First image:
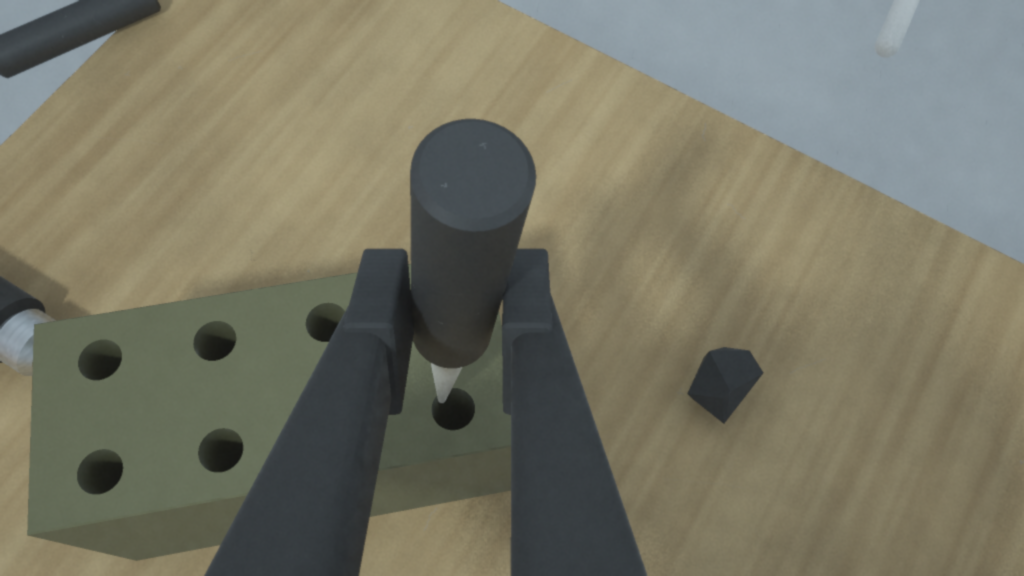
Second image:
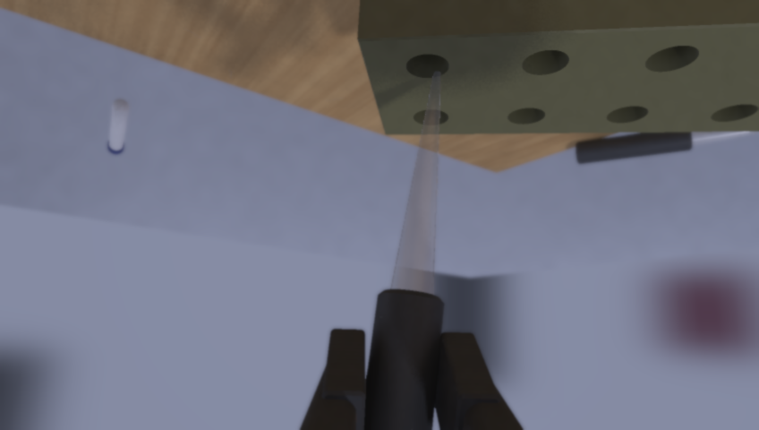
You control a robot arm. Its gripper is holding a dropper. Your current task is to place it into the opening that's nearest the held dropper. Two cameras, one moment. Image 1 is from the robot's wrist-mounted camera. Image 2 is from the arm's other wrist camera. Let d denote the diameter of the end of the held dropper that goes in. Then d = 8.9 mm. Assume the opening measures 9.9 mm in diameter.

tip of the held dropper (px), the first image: [441, 399]
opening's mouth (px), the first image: [453, 408]
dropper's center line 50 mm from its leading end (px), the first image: [451, 334]
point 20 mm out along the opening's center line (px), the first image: [449, 383]
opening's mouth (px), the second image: [427, 66]
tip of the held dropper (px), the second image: [437, 73]
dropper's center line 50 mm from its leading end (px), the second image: [412, 285]
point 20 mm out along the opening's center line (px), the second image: [425, 148]
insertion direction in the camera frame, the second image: [0.05, -0.97, 0.25]
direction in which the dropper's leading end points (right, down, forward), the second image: [0.14, -0.95, 0.29]
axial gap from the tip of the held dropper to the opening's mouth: 0.02 cm
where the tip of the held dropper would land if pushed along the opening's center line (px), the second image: [437, 72]
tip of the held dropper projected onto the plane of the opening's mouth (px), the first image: [441, 399]
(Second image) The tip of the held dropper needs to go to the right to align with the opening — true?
no
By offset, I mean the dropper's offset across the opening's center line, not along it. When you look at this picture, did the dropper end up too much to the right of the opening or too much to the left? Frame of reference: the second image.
right
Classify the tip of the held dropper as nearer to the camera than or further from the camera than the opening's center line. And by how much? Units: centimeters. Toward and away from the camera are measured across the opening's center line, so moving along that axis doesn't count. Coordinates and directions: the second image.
further, 0.26 cm
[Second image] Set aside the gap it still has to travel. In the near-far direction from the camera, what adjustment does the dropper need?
Move it nearer the camera.
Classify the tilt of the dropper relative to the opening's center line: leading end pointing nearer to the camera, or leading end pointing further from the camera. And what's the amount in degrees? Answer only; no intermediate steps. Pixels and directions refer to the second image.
further, 3 deg
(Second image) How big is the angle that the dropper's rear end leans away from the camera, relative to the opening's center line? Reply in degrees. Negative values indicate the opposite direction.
-3
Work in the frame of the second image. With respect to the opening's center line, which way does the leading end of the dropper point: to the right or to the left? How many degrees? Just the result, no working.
right, 5 deg
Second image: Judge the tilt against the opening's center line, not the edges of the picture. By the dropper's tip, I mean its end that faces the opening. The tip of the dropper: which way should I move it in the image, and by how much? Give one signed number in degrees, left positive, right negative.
5°
